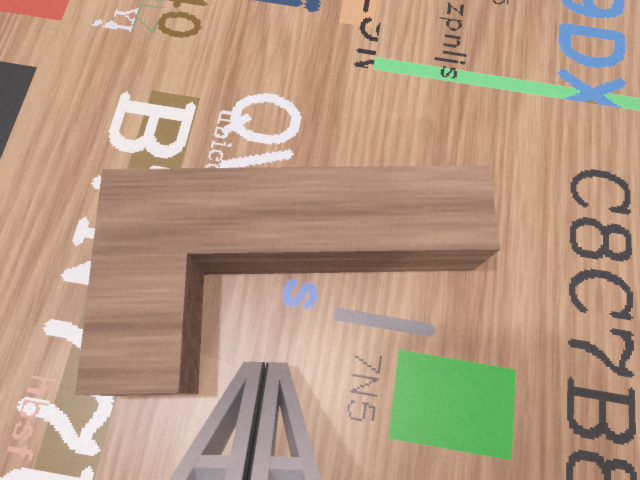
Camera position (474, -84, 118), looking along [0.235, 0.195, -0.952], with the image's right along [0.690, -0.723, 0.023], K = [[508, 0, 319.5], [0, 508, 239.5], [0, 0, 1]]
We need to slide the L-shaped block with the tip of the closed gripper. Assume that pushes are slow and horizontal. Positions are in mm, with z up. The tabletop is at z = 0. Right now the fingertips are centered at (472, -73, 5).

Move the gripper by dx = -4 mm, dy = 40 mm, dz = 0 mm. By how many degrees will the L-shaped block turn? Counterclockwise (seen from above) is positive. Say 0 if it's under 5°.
-33
